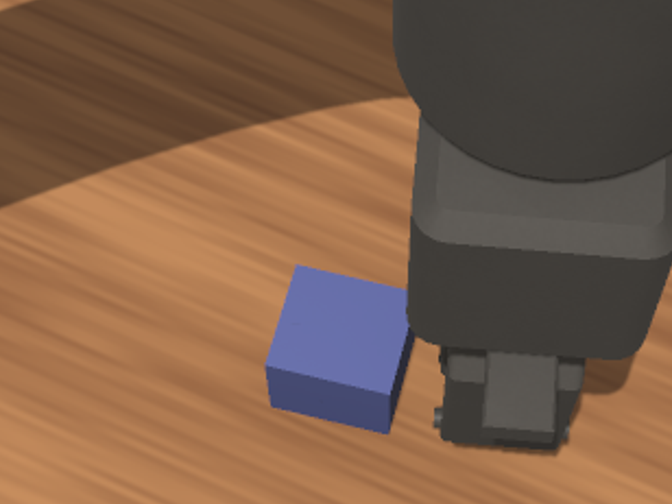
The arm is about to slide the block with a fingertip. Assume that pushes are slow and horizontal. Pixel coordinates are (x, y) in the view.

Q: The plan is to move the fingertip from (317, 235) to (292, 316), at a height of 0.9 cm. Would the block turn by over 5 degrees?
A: Yes.
